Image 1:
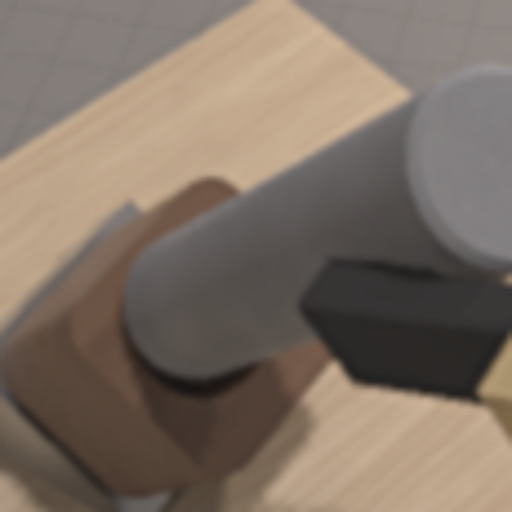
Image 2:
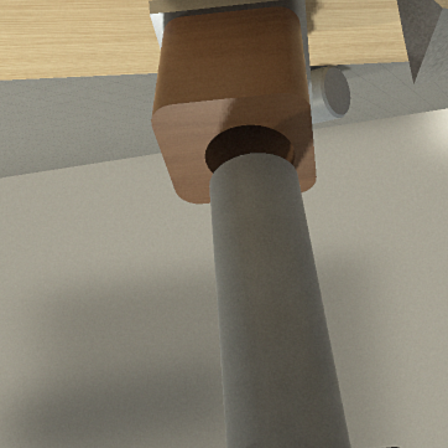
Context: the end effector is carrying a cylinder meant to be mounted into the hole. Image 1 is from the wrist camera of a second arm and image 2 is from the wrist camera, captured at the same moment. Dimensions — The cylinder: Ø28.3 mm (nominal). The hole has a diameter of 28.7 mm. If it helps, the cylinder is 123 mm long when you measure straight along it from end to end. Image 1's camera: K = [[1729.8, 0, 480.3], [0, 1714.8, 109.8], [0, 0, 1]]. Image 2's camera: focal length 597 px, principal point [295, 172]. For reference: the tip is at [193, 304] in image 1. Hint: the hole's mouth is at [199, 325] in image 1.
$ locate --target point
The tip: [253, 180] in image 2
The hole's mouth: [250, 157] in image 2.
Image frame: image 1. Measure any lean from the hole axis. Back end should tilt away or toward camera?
away

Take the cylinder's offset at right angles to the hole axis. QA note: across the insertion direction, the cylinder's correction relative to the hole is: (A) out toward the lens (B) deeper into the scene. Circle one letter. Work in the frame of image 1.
B

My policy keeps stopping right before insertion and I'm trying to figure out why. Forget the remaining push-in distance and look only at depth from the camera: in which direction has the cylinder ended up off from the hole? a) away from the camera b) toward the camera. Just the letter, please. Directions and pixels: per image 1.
b
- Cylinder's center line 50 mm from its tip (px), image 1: [294, 259]
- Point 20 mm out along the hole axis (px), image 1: [242, 305]
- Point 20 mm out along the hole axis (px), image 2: [251, 206]
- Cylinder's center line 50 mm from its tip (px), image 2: [272, 323]
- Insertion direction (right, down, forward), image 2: [-0.07, -0.74, 0.66]
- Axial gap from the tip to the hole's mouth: 5.8 mm
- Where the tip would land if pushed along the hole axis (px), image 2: [253, 167]
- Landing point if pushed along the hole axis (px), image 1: [181, 310]
